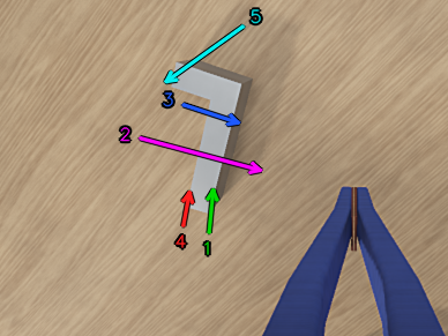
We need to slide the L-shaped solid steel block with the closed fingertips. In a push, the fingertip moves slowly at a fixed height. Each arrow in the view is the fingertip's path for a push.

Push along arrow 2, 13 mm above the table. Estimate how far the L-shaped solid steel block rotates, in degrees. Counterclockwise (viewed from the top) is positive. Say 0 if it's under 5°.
49

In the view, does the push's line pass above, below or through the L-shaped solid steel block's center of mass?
Below it

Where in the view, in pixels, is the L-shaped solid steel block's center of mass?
[216, 130]

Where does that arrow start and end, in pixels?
From [140, 138] to [260, 170]
